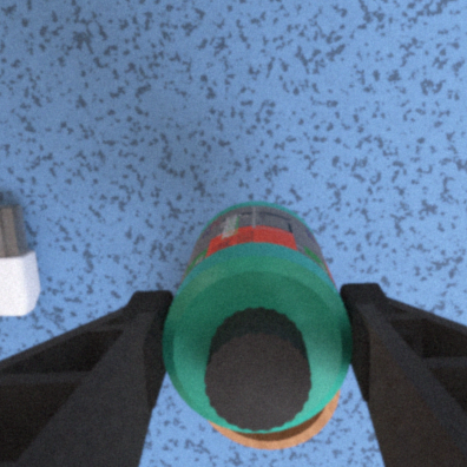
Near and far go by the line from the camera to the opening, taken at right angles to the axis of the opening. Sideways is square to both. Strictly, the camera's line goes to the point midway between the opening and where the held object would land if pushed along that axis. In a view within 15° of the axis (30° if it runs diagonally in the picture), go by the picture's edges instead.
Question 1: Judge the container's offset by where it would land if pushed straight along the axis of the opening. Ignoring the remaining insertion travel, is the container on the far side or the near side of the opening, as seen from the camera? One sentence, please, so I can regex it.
It is on the near side.
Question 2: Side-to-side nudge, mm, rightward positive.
14 mm
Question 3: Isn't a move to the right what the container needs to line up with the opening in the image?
Yes
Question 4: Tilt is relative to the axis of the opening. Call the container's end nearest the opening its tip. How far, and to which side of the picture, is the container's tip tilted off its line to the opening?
8° to the left
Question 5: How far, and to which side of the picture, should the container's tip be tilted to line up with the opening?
8° to the right
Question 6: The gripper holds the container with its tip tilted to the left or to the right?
The tip is tilted to the left.
